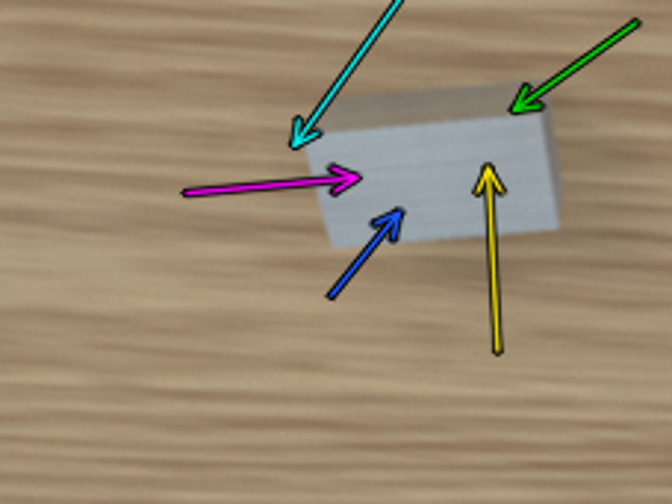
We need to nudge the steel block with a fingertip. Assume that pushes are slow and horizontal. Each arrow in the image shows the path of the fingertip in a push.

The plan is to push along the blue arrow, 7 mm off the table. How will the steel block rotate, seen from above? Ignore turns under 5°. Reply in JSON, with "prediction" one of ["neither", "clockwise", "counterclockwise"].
{"prediction": "clockwise"}
